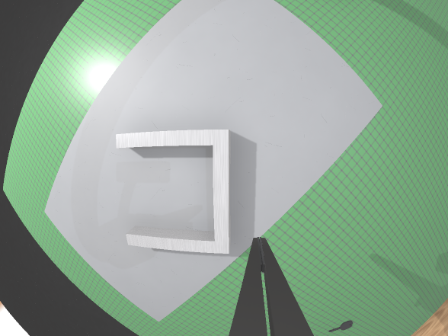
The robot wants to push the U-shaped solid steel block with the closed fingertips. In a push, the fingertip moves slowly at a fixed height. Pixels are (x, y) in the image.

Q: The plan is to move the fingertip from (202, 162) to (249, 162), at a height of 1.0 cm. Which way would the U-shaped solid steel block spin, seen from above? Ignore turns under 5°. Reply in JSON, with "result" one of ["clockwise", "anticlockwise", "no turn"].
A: {"result": "clockwise"}

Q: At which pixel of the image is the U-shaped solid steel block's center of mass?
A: (186, 192)

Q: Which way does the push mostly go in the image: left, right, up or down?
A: right
